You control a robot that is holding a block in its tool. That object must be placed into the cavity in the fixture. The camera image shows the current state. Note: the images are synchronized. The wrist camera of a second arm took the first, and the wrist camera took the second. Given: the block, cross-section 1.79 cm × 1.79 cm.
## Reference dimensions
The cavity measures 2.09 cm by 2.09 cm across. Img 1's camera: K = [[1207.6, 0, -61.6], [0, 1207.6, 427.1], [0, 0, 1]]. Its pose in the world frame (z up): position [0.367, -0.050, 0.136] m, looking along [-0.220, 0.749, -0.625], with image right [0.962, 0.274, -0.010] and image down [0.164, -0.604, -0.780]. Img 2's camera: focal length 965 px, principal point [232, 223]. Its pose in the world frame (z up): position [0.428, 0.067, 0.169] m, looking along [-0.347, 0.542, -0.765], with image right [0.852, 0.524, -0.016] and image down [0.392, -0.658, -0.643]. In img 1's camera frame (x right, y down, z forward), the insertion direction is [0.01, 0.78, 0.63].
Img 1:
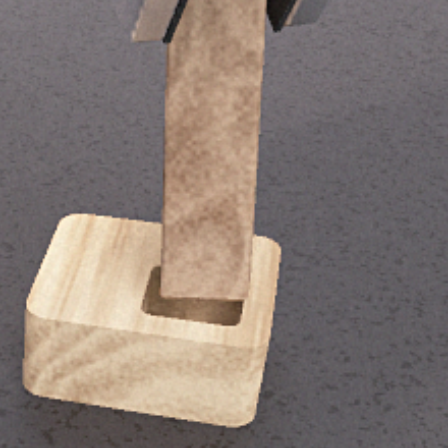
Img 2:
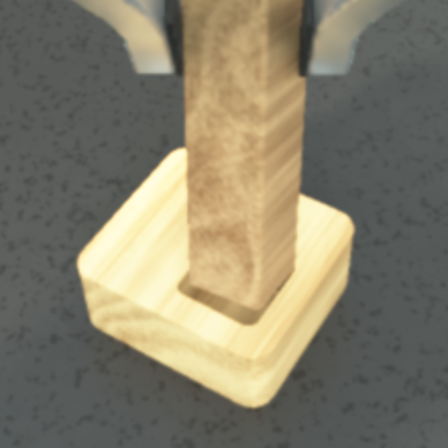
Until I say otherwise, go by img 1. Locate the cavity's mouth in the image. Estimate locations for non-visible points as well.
[194, 294]
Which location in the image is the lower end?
[206, 287]
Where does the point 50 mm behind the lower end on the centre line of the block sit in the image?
[216, 44]
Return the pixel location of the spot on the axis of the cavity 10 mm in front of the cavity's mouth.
[200, 254]
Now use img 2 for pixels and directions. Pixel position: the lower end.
[242, 276]
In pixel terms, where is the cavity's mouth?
[236, 277]
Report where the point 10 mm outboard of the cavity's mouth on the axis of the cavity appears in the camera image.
[236, 249]
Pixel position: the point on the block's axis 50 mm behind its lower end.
[245, 75]
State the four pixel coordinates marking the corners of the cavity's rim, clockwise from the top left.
[221, 228], [299, 264], [252, 330], [172, 290]
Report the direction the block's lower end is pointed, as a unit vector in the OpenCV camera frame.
[0.00, 0.81, 0.59]
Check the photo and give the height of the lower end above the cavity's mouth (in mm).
2.7 mm
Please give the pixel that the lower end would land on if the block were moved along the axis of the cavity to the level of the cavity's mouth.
[243, 283]
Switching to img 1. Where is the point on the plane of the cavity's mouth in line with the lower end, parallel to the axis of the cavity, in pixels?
[204, 298]
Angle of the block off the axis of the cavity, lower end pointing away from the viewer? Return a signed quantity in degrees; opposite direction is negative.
-12
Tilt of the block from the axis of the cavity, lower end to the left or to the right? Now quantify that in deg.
Right, 6 deg
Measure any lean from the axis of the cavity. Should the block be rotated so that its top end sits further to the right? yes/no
yes
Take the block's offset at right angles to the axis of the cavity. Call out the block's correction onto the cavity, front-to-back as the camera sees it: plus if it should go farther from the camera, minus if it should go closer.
+0.9 mm
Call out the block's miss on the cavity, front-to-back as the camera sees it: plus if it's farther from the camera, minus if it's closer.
-0.9 mm
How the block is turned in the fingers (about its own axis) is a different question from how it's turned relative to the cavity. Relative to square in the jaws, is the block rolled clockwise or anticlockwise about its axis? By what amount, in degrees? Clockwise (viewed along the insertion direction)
Clockwise, 29 deg
